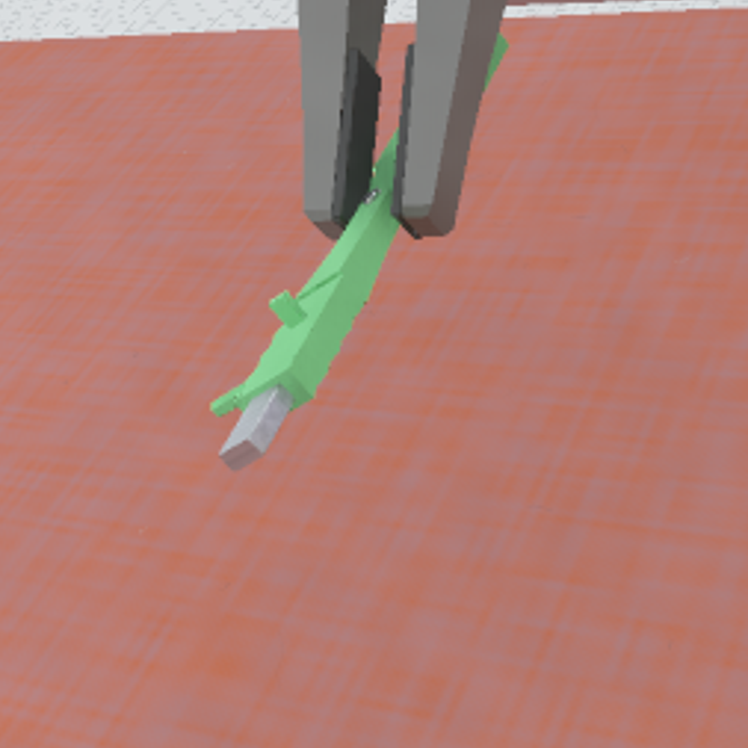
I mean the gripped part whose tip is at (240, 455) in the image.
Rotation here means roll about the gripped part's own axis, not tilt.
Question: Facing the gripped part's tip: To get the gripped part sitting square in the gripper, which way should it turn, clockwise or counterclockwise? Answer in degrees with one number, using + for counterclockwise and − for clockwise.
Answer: -29
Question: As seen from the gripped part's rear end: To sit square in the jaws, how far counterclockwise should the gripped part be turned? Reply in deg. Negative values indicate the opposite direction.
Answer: 29
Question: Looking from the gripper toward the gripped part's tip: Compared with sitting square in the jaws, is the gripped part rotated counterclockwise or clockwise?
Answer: clockwise
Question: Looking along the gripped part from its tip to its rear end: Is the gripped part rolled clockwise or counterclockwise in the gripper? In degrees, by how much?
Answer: counterclockwise, 29 deg
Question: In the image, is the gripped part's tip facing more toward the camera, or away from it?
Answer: toward
